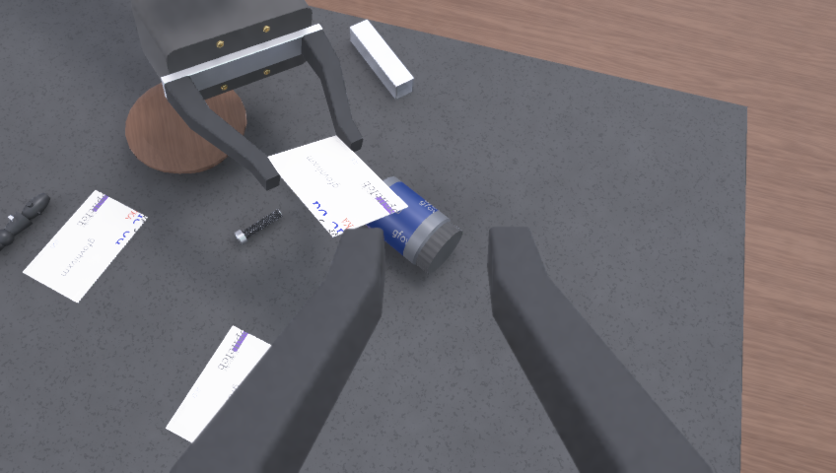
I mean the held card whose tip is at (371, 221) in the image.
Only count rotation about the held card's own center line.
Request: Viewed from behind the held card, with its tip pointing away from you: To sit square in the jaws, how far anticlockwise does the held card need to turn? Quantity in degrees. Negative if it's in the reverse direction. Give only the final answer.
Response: -7

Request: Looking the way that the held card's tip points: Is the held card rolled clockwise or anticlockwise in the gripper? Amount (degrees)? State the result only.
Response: 7 deg anticlockwise
